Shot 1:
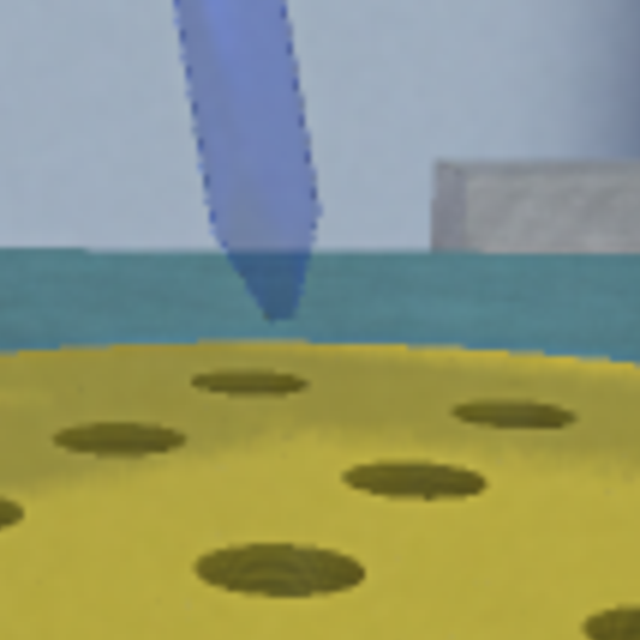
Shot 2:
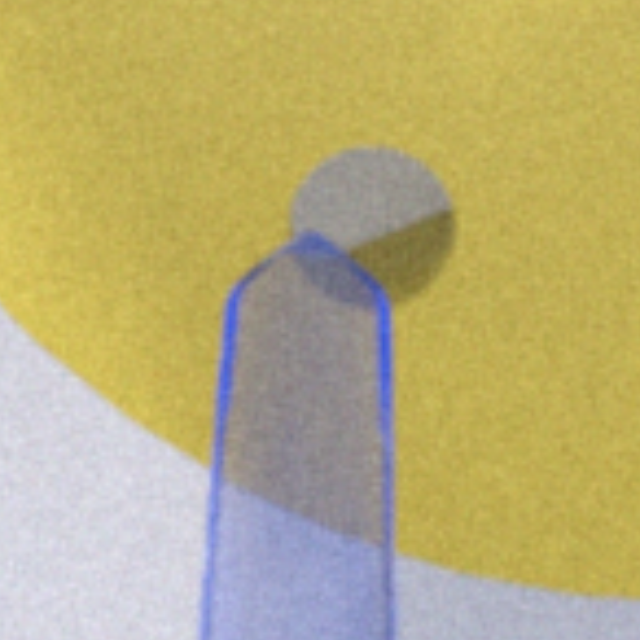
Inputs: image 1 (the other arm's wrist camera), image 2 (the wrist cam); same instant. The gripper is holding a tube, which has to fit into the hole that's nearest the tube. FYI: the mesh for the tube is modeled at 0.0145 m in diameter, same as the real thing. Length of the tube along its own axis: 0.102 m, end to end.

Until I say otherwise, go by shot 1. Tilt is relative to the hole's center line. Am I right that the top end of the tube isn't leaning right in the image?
Yes

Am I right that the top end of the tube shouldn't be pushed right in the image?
No

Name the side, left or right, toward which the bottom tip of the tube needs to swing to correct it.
left

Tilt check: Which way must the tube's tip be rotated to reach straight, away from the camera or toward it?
The tip must be rotated 11.6° away from the camera.

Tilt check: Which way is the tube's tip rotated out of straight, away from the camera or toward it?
The tip is rotated 11.6° toward the camera.

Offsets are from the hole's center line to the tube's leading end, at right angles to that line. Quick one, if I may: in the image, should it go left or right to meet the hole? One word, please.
left

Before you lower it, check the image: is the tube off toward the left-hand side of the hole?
No

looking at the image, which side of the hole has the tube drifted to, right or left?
right

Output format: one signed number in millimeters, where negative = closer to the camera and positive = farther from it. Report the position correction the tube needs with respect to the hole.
-4

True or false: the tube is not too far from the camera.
False

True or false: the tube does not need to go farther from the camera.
True
